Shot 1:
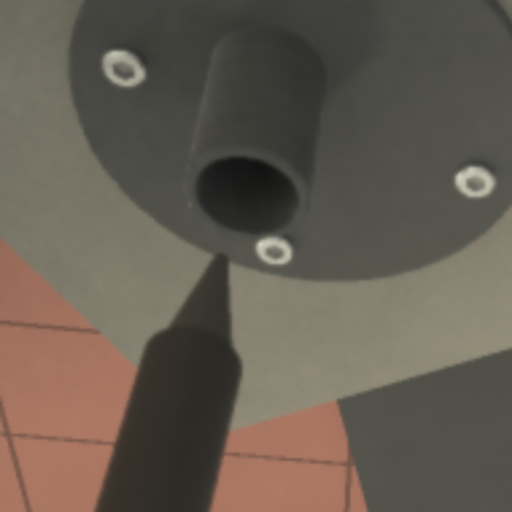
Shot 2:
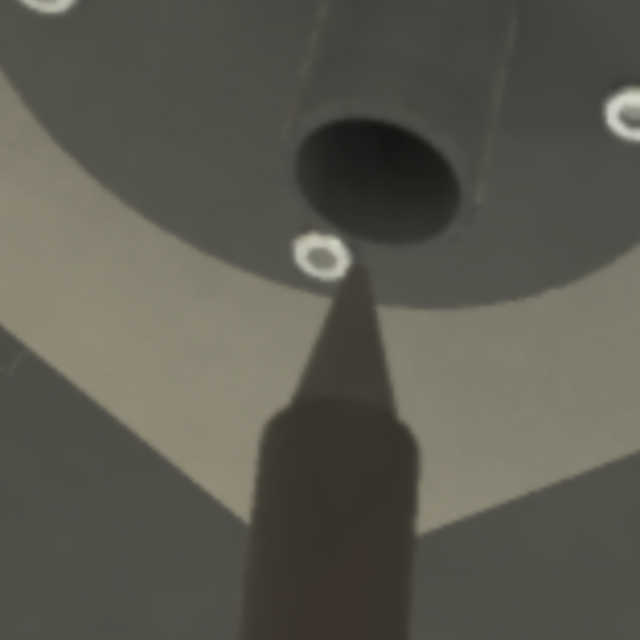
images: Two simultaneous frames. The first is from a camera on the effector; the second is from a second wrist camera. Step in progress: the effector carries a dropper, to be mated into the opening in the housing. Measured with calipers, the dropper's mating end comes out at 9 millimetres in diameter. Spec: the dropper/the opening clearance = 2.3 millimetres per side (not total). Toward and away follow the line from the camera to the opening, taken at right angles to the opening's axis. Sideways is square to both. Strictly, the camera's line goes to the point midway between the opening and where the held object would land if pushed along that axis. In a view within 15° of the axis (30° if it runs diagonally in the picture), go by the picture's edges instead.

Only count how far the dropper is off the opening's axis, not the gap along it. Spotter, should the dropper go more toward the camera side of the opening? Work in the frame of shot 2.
No
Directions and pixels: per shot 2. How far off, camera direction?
1.8 mm too close to the camera.
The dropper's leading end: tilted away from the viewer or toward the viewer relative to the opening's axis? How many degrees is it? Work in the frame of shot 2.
away, 4 deg
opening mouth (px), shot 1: (247, 196)
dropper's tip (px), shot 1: (221, 258)
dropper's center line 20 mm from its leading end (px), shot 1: (192, 365)
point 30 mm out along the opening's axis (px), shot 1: (215, 368)
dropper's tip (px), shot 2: (356, 272)
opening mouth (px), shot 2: (378, 183)
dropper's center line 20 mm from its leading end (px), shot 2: (340, 455)
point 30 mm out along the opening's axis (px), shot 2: (310, 450)
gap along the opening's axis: 12.4 mm
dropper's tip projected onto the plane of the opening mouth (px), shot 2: (383, 168)
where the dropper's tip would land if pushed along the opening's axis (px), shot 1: (234, 191)
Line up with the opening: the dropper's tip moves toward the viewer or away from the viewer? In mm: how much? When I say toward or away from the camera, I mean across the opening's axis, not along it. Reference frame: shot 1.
away, 0.4 mm
